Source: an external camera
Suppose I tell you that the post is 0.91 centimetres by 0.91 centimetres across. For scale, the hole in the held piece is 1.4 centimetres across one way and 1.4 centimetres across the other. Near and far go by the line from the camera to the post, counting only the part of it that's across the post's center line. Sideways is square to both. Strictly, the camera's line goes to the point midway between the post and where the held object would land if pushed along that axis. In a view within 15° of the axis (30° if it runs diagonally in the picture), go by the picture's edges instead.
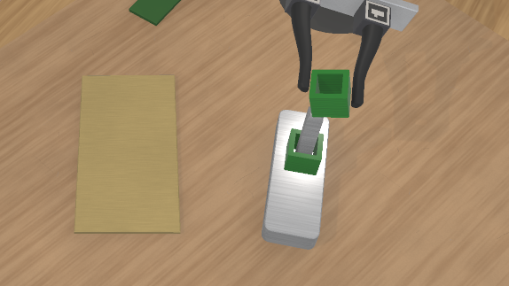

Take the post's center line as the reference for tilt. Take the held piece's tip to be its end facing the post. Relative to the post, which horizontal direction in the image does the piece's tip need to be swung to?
Left
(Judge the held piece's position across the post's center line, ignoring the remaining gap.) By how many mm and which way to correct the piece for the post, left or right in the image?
7 mm left
